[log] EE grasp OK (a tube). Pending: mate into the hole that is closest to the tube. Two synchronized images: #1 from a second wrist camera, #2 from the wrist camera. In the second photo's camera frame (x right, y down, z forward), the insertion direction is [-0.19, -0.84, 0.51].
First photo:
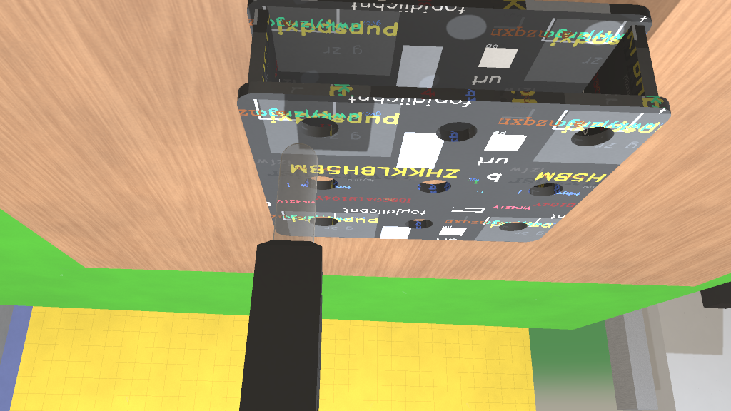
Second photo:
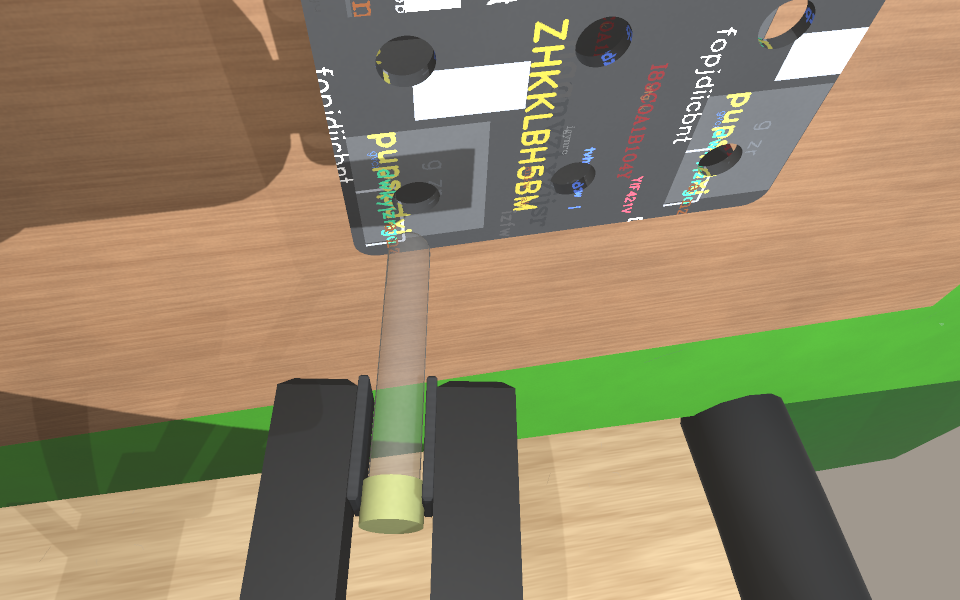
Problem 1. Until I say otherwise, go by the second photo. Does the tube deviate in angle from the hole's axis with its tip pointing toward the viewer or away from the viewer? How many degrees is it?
away, 1°
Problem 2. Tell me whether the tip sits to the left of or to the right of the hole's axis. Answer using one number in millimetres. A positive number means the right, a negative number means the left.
-2.4
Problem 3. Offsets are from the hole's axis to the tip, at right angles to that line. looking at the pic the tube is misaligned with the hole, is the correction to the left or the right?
to the right
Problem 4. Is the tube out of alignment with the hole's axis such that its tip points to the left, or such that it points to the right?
right
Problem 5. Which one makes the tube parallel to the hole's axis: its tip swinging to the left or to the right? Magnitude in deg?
left, 11°
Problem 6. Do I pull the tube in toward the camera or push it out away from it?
Pull it in toward the camera, 3.4 mm.
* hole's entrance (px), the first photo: (318, 127)
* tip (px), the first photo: (300, 147)
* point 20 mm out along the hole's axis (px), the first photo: (314, 210)
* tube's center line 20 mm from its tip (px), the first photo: (294, 226)
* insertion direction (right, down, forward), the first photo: [0.01, -0.93, 0.36]
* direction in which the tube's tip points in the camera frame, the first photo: [0.00, -0.85, 0.53]
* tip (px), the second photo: (410, 236)
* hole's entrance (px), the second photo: (416, 198)
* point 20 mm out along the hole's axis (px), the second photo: (432, 284)
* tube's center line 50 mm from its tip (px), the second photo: (393, 498)
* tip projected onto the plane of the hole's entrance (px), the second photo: (405, 211)
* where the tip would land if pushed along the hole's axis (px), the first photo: (301, 122)
